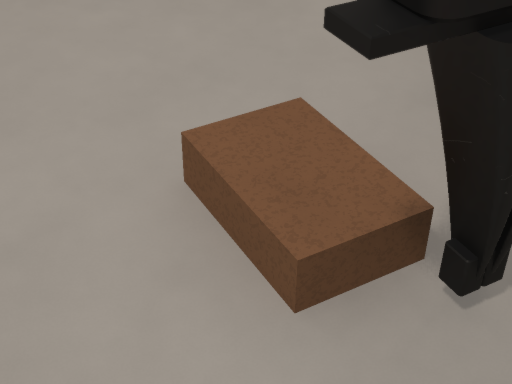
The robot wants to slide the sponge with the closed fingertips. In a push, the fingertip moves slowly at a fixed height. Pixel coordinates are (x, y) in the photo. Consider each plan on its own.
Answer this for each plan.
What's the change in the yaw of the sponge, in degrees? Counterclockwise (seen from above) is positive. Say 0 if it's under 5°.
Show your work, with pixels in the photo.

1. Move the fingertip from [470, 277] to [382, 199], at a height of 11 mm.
Center of mass: [298, 193]
Looking along the push, its line passes 29 mm right of the center of mass.
Pushing on the right turns it counterclockwise.
Answer: 19

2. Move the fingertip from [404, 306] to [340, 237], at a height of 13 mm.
Center of mass: [298, 193]
The line of the push goes through the center of mass.
That leaves almost no lever to turn it.
Answer: 0

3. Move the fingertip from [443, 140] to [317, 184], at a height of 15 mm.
Center of mass: [298, 193]
Looking along the push, its line passes 1 mm left of the center of mass.
That leaves almost no lever to turn it.
Answer: 0

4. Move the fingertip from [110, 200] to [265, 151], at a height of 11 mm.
Center of mass: [298, 193]
Looking along the push, its line passes 34 mm left of the center of mass.
Pushing on the left turns it clockwise.
Answer: -35

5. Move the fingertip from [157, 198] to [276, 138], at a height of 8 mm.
Center of mass: [298, 193]
Looking along the push, its line passes 39 mm left of the center of mass.
Pushing on the left turns it clockwise.
Answer: -45
